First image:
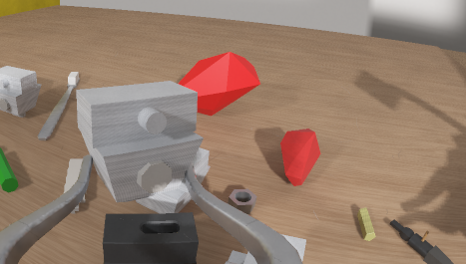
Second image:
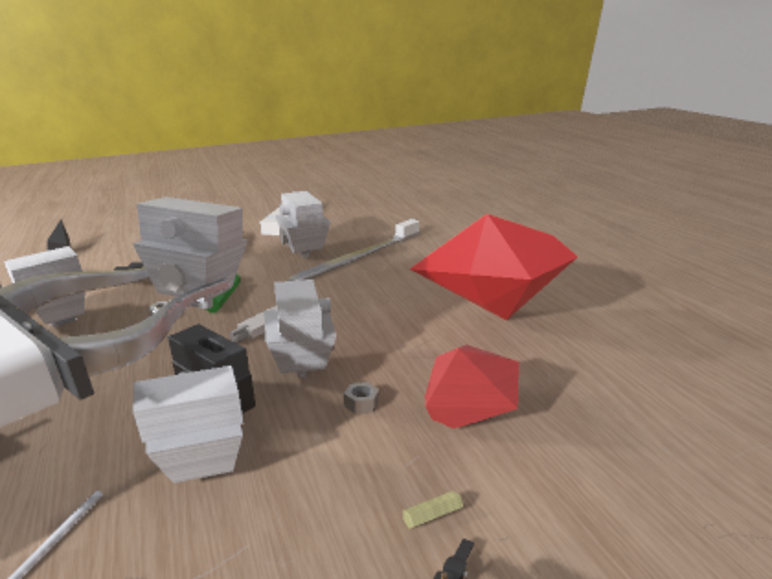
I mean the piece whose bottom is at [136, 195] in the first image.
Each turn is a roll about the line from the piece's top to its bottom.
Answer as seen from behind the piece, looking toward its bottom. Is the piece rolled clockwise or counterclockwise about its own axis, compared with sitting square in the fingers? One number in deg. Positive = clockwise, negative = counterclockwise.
-23

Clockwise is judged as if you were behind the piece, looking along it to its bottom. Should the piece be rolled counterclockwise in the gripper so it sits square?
no

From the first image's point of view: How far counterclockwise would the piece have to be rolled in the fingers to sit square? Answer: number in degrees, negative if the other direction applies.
-23

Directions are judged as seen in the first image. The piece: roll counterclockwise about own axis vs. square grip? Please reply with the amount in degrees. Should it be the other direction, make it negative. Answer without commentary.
23
